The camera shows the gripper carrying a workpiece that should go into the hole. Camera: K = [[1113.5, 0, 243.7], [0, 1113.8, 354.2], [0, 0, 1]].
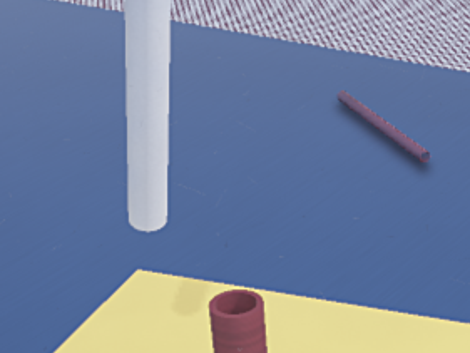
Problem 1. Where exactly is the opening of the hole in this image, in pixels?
[236, 303]
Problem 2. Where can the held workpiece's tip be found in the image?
[147, 218]
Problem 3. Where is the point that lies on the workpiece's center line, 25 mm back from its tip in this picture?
[147, 131]
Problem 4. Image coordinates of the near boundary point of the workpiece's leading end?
[148, 231]
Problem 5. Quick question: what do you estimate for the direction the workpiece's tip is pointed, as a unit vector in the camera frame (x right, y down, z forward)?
[-0.06, 0.67, 0.74]
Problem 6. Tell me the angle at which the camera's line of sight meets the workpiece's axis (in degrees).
49
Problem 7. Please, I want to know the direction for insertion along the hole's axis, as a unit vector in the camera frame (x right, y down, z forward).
[0.07, 0.83, 0.55]
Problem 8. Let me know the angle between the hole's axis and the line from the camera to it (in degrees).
59
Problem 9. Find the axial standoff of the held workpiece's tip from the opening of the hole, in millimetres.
9
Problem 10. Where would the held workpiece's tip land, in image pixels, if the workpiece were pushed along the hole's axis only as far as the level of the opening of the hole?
[152, 252]
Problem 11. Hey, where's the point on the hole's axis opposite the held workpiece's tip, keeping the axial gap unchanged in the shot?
[232, 267]
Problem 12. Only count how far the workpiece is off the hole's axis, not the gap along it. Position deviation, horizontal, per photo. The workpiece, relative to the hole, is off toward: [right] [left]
Left
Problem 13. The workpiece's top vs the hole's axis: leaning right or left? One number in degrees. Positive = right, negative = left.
6
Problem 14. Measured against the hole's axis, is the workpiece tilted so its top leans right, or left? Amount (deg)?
6 degrees right
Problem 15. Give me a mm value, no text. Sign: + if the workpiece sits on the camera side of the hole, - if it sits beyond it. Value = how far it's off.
-28
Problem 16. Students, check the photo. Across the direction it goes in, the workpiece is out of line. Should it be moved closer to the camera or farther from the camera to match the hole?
Closer
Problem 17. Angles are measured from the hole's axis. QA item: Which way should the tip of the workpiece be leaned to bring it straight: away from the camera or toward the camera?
The tip should be leaned 15° toward the camera.
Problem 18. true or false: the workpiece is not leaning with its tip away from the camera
false
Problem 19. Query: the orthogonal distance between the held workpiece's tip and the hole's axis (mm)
33
